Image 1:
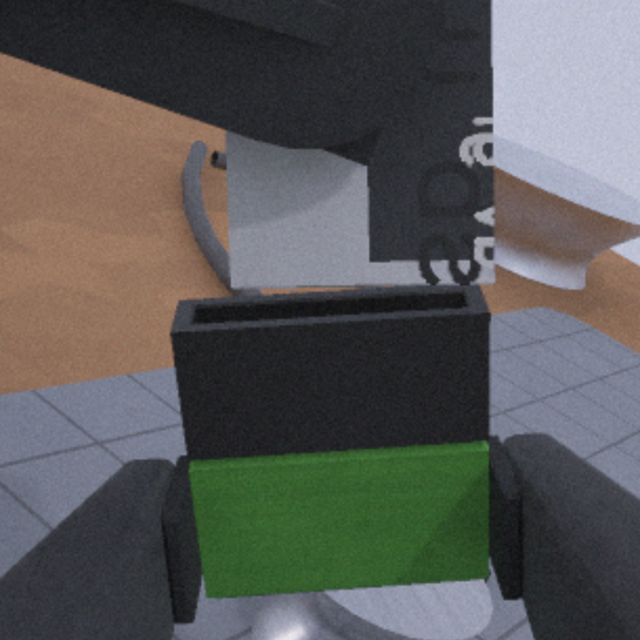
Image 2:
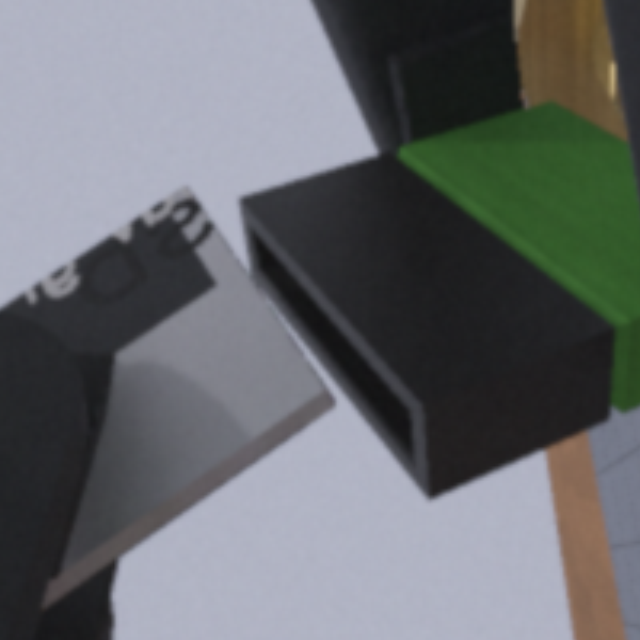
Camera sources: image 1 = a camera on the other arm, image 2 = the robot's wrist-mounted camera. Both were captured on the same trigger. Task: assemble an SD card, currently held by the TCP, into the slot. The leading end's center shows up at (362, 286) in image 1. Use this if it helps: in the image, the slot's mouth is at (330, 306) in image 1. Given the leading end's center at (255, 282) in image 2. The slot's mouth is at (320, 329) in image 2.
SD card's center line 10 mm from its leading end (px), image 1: (359, 175)
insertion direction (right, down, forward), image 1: [0.04, 0.90, 0.44]
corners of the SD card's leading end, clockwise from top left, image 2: (186, 183), (327, 387), (339, 404), (198, 201)
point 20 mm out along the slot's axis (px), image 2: (39, 433)
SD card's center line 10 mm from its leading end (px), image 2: (134, 364)
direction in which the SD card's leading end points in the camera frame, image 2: [0.82, -0.56, 0.10]
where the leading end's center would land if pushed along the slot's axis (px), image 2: (297, 268)
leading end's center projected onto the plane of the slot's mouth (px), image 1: (363, 319)
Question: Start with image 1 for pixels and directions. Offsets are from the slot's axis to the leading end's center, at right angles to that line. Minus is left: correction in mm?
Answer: -3 mm
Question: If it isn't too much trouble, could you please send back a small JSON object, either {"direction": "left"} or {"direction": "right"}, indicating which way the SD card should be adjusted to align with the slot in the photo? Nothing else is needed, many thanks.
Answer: {"direction": "left"}
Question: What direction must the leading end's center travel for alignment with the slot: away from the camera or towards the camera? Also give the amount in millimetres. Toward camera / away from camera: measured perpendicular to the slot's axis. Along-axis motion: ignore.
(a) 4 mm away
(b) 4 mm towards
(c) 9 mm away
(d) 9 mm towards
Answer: a
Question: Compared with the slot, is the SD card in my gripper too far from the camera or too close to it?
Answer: It's too close to the camera.
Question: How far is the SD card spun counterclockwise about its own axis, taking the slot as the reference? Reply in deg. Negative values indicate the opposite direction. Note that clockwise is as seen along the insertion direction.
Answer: -9.1
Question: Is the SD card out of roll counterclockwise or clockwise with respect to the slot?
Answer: clockwise
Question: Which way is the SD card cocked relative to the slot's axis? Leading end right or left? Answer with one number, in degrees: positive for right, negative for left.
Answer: -1.9
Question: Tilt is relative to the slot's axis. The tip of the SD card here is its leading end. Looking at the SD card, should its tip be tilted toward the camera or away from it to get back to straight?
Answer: away
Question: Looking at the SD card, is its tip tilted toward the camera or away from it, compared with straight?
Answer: toward
